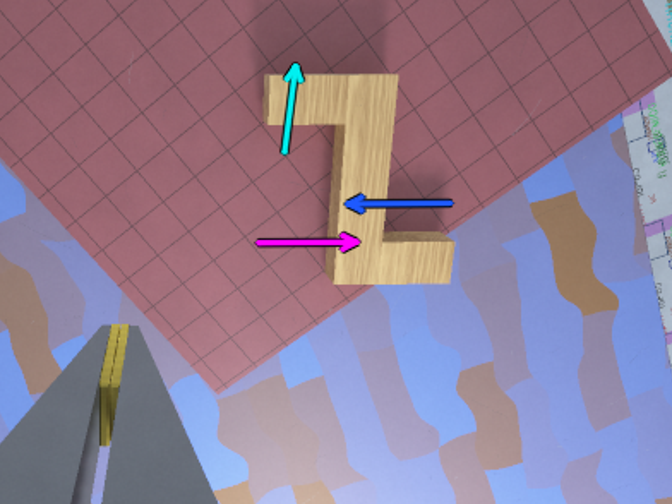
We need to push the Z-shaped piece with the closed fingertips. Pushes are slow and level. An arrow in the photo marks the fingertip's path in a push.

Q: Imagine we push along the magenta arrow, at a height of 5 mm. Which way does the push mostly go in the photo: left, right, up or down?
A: right

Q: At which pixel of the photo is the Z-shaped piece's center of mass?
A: [358, 181]

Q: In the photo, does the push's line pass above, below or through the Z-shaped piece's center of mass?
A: Below it

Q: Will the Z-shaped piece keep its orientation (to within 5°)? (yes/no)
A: no
